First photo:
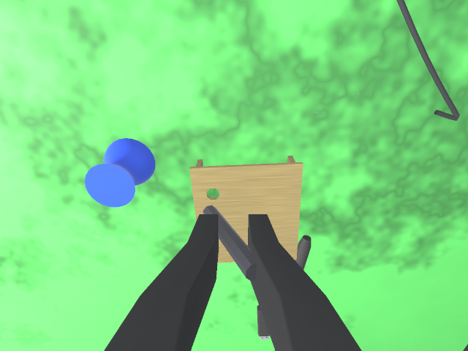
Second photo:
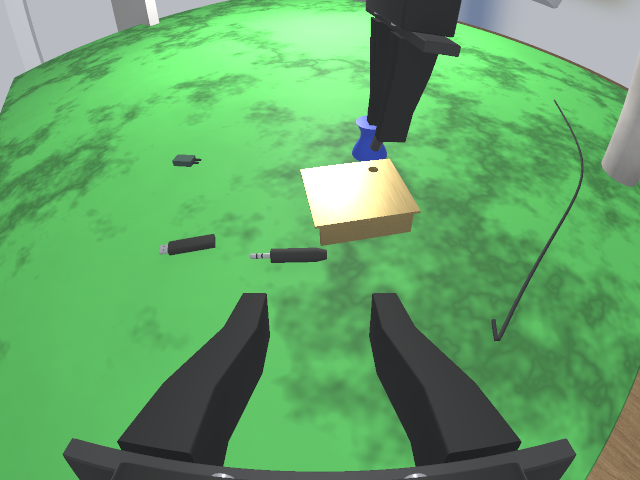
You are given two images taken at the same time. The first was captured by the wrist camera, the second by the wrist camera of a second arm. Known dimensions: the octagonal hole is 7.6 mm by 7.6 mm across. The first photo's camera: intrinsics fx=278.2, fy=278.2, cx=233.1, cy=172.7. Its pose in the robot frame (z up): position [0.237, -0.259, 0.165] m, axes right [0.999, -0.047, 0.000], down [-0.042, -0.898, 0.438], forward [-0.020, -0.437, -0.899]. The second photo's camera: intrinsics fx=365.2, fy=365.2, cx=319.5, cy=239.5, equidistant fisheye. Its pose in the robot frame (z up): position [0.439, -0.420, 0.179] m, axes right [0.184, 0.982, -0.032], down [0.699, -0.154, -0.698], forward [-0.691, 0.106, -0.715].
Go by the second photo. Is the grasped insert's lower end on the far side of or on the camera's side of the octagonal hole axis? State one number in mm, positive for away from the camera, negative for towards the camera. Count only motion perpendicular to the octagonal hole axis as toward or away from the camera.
+1
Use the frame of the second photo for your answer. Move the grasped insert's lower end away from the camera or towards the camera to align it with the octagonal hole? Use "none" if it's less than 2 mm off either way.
none
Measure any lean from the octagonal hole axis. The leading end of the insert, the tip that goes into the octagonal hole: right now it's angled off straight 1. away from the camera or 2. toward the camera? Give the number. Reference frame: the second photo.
1
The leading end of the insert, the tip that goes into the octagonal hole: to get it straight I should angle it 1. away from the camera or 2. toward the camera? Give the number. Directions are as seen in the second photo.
2
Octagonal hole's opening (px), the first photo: (213, 194)
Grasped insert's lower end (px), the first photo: (209, 211)
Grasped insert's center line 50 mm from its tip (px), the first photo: (250, 265)
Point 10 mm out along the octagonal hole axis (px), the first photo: (211, 203)
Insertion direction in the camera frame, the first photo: [0.00, -0.44, 0.90]
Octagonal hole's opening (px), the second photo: (373, 169)
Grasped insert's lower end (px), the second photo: (375, 147)
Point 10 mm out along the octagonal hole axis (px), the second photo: (374, 158)
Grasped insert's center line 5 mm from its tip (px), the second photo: (376, 143)
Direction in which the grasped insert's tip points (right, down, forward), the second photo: [-0.15, 0.38, 0.91]
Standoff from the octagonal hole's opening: 19 mm
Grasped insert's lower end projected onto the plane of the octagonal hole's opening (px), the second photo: (373, 169)
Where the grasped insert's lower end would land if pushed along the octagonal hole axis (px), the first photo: (212, 193)
